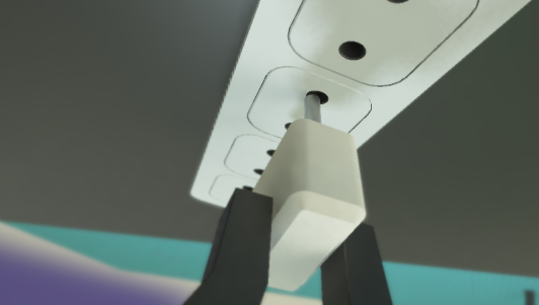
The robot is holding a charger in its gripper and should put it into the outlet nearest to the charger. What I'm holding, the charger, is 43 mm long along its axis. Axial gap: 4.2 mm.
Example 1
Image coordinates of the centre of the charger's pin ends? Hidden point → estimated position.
[297, 124]

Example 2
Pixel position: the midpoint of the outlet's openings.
[304, 113]

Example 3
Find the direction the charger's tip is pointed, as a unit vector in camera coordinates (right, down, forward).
[0.00, -0.70, 0.71]

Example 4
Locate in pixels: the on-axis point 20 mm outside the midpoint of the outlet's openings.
[290, 175]

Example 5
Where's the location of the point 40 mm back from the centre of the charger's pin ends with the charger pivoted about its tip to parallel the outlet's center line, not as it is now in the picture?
[264, 263]

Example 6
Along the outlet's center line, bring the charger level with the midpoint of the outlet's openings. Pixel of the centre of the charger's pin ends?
[300, 112]

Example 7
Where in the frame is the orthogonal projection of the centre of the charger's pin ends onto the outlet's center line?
[302, 126]

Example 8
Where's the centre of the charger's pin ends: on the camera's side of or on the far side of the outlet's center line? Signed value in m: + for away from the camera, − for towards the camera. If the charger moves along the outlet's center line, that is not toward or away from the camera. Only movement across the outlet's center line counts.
-0.0002

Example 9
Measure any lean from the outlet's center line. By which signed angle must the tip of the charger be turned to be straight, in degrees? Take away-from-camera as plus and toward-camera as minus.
-20°

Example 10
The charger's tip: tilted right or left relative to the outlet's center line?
left

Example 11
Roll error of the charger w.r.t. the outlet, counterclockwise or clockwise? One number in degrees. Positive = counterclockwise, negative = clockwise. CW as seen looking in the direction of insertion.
-3

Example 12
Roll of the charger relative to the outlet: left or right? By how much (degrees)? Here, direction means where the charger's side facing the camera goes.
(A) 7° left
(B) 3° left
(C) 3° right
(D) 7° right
C
